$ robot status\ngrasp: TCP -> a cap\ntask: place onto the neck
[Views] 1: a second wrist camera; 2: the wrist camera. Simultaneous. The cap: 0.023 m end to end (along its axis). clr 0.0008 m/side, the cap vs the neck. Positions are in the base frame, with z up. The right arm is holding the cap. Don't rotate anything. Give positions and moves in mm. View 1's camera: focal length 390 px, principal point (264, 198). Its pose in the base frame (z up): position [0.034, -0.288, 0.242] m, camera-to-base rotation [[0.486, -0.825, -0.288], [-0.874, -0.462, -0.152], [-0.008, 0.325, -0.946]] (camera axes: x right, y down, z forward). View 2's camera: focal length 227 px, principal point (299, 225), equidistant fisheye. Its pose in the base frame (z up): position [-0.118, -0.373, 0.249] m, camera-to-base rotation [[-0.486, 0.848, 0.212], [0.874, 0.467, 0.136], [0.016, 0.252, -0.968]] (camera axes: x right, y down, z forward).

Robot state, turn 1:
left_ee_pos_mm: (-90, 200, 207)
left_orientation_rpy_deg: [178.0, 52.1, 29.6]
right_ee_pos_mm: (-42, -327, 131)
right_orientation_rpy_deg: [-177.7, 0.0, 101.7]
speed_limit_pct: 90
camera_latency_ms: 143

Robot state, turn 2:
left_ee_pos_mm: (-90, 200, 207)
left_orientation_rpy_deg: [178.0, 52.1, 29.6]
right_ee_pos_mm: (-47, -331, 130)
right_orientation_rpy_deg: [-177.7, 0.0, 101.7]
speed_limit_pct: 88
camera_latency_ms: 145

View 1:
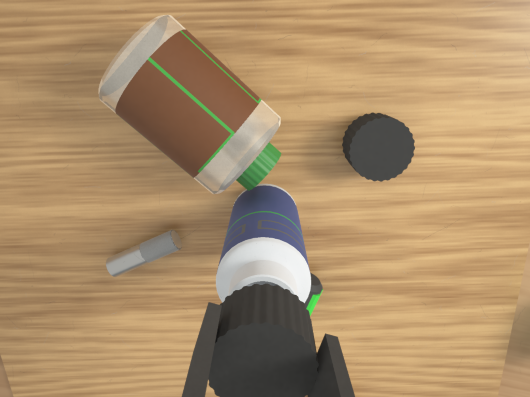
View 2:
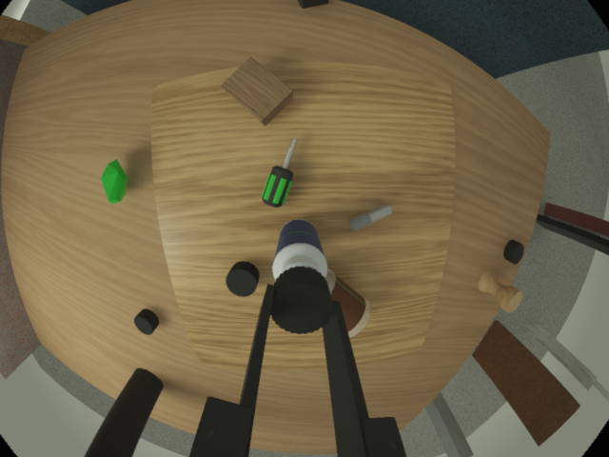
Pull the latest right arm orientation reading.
[-177.7, 0.0, 101.7]
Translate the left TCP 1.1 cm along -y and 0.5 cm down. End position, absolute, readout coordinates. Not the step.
(-90, 189, 202)
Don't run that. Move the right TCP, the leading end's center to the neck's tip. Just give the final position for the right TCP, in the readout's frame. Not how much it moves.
(-47, -331, 117)
